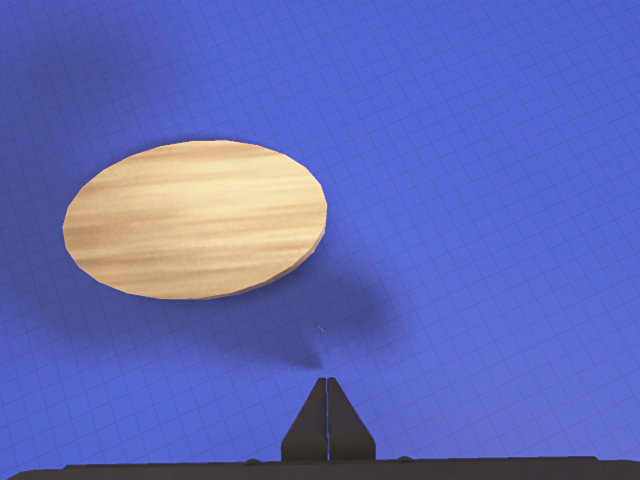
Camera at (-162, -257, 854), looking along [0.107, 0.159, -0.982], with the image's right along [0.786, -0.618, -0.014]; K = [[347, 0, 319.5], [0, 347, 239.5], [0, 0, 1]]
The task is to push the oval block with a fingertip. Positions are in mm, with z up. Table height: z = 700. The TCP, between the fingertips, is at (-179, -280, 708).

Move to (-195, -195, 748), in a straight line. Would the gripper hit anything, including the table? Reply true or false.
false

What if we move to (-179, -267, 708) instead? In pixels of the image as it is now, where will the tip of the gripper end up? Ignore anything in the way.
(306, 353)

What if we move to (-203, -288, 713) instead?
(289, 444)
